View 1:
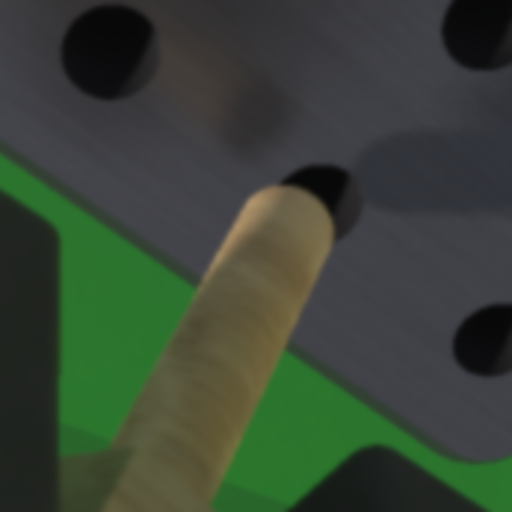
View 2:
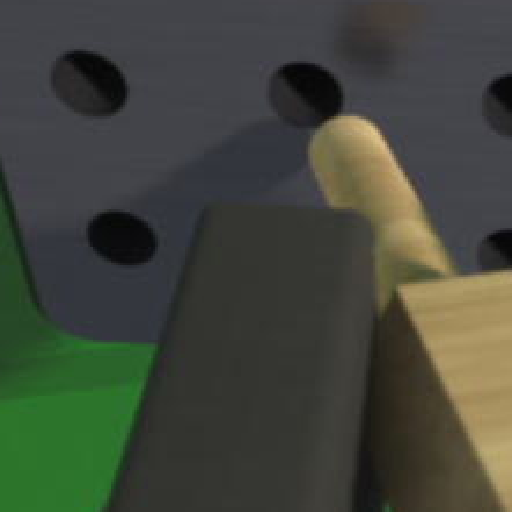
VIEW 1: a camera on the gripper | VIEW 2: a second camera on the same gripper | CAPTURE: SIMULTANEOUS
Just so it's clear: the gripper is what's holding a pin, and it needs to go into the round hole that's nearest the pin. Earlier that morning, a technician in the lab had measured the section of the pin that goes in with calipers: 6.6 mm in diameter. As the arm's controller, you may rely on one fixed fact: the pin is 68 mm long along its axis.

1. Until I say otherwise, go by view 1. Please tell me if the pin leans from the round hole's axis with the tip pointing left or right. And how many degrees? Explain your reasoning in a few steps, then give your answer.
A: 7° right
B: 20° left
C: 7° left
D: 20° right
Tip at [287, 227]
30 mm back along its center line: [161, 471]
If it were straight, that would be at [356, 495]
The difference has a component of 181.0 px left
At about 17.83 px/mm, that's 181.0 / 17.83 = 10.2 mm
Its back end leans asin(10.2 / 30) = 20° that way, so its tip points right
So: D
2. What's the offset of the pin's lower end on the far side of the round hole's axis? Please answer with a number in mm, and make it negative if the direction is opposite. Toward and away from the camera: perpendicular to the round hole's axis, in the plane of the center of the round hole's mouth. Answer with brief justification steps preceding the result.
View 1: tip at [287, 227], round hole at [316, 206]
View 2: tip at [346, 150], round hole at [305, 95]
Let g be the gap along the axis, d the offset away from view 1's camera, and s the offset to the right in view 1
s ≈ -2.4 mm
In view 1 it looks 0.8 mm out along the axis: 0.5 g + 0.86 d + 0.02 s = 0.8
In view 2 it looks 3.7 mm out along the axis: 0.55 g - 0.27 d + 0.79 s = 3.7
Solving: g = 8.3 mm, d = -3.8 mm
So: -3.8
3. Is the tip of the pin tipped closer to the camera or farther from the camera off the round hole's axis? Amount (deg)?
8° farther
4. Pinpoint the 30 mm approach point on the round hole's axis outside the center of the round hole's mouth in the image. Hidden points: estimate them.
[386, 447]
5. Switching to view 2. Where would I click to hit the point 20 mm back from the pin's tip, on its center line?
[396, 249]
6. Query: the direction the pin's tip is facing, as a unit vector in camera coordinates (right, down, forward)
[-0.31, -0.54, 0.78]
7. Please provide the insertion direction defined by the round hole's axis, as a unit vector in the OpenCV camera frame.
[0.00, -0.72, 0.69]
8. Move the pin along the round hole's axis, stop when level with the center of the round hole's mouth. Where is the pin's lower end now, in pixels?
[354, 99]
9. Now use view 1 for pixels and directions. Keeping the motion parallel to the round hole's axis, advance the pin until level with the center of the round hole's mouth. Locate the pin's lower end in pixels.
[273, 171]
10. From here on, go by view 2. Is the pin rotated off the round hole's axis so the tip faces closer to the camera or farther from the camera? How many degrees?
16° farther
